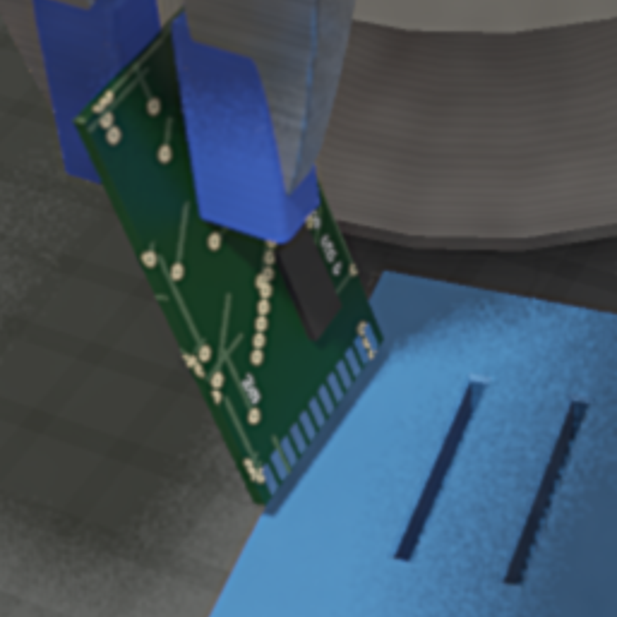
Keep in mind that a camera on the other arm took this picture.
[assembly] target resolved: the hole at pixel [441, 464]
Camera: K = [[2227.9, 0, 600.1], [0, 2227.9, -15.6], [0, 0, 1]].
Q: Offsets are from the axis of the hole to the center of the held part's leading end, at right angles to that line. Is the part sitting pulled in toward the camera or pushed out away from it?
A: Pushed out away from the camera, 5 mm.
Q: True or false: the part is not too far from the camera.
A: False
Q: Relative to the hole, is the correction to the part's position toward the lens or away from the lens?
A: Toward the lens
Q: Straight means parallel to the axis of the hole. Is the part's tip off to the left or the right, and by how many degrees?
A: The right, 14°
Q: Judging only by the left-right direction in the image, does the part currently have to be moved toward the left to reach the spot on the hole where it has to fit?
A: No
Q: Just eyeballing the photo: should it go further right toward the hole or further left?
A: It should go further right.
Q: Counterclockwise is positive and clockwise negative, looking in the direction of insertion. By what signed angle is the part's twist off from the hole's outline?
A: -9°
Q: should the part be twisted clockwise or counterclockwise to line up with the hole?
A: counterclockwise
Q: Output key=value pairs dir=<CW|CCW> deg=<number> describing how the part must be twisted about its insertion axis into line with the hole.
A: dir=CCW deg=9
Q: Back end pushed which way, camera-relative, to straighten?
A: Toward the camera.
